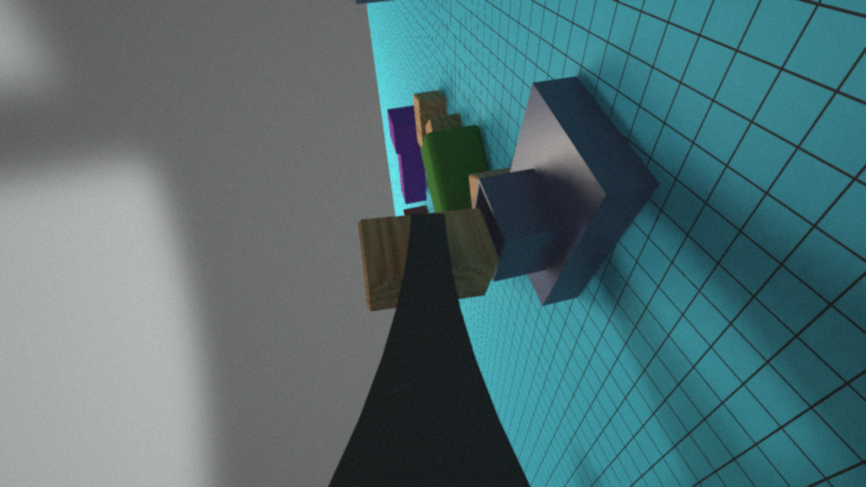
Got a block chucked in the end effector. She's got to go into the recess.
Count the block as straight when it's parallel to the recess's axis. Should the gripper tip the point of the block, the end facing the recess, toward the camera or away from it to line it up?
Toward the camera
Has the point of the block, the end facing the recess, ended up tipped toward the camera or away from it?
Away from it
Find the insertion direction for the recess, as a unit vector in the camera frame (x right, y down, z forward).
[0.97, -0.20, 0.15]
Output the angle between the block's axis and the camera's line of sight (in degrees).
72°
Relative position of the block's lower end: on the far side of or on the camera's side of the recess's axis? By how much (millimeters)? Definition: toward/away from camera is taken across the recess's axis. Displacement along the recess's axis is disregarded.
Camera's side, 5 mm
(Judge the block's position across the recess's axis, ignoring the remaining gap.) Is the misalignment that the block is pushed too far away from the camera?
No
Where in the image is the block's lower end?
(484, 252)
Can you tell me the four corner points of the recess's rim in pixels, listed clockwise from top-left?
(479, 183), (503, 239), (492, 277), (472, 225)
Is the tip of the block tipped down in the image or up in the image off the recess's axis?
Down
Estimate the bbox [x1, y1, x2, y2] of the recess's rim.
[472, 183, 503, 277]
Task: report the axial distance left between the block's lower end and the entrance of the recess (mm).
4 mm
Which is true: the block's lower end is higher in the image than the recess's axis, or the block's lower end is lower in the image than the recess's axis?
Lower
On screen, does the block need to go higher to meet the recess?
Yes
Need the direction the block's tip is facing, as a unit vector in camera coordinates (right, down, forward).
[0.98, -0.11, 0.18]
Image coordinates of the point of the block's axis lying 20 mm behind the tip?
(424, 259)
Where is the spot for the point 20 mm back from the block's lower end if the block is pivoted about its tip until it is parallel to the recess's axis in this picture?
(424, 265)
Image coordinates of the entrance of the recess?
(486, 231)
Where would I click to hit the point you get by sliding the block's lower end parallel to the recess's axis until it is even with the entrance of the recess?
(494, 250)
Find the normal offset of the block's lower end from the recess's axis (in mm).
8 mm
